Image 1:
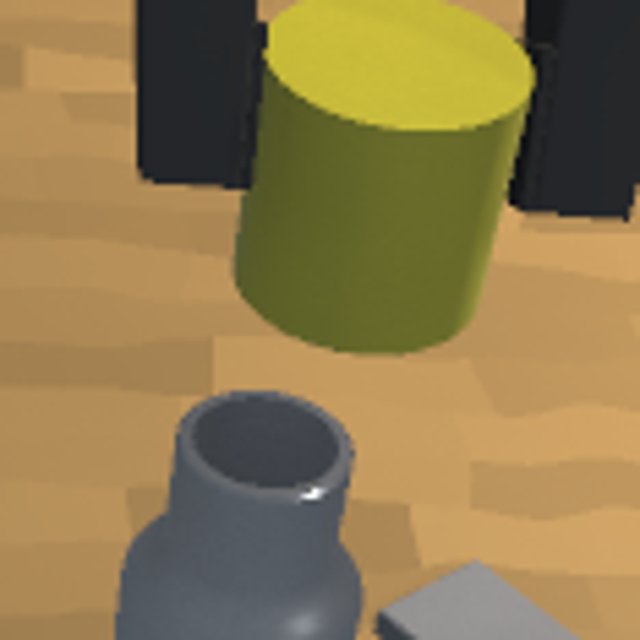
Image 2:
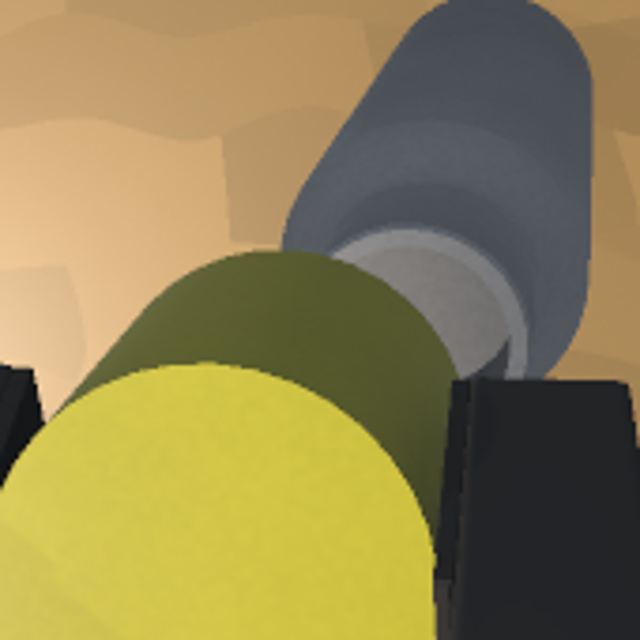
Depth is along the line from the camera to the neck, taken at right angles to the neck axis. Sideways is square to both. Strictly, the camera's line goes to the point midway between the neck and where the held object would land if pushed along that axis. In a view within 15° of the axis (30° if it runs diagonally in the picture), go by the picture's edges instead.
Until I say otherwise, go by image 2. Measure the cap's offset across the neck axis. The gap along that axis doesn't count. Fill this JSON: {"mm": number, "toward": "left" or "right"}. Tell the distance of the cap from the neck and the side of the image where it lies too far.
{"mm": 6.5, "toward": "left"}
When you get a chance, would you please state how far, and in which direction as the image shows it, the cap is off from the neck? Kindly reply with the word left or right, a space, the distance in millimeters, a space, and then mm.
left 6.5 mm
